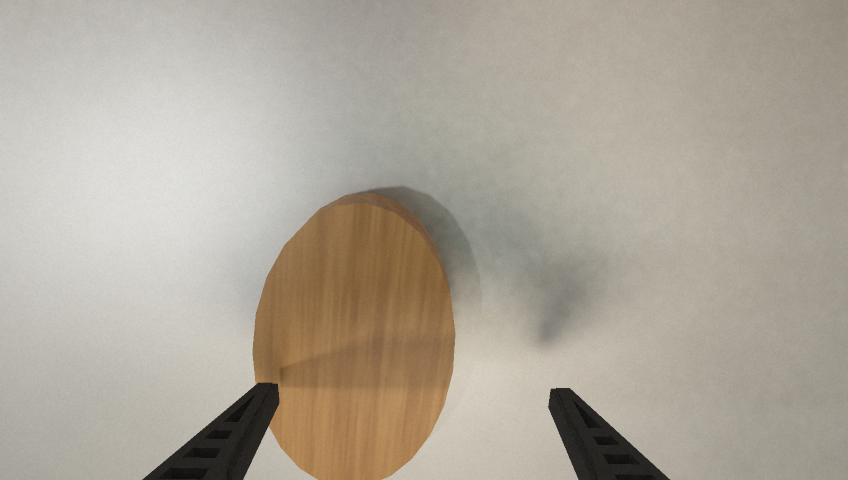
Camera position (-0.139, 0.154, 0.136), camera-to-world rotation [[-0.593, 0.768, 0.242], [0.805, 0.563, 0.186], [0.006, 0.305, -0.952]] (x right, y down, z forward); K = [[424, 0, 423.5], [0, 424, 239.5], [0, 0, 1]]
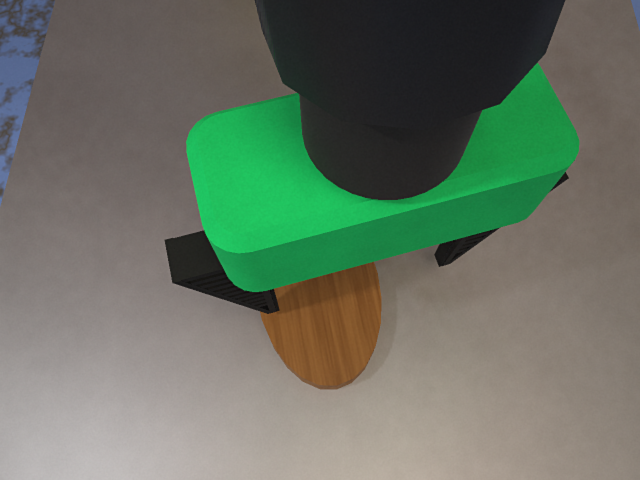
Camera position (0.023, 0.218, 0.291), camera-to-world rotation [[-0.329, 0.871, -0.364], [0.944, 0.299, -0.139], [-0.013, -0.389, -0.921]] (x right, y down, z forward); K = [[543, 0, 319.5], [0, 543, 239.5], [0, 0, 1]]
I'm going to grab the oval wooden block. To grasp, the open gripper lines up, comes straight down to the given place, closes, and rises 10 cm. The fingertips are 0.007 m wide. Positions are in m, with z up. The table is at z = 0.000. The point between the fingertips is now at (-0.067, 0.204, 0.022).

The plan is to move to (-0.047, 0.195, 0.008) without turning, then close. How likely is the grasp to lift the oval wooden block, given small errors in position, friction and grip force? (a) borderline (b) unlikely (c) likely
c

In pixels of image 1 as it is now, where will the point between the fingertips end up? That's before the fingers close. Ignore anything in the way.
(359, 394)

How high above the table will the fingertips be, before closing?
0.008 m

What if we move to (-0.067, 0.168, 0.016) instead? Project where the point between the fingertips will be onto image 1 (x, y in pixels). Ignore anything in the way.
(322, 326)

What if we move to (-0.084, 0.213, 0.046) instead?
(479, 427)
